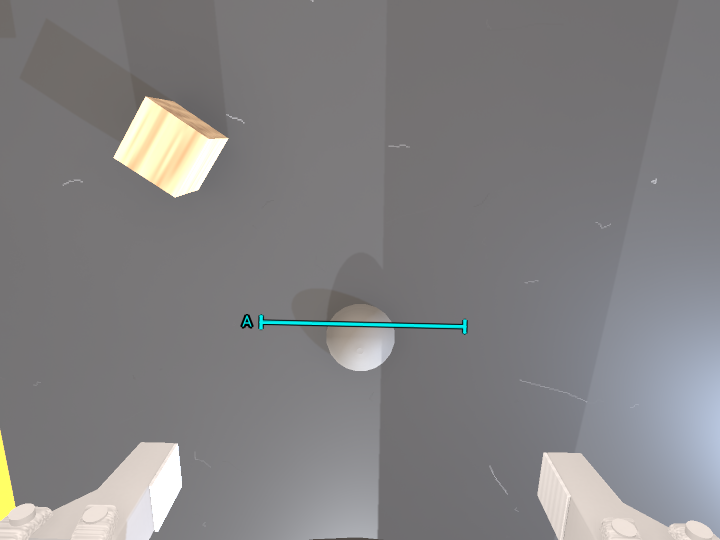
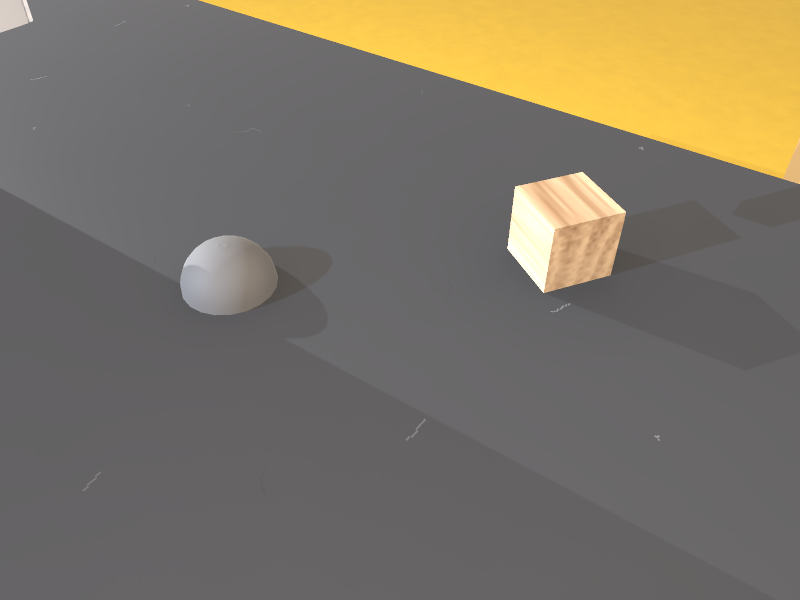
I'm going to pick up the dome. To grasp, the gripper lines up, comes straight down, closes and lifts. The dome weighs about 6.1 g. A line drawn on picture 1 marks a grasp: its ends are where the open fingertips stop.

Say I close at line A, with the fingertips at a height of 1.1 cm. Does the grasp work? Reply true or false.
false
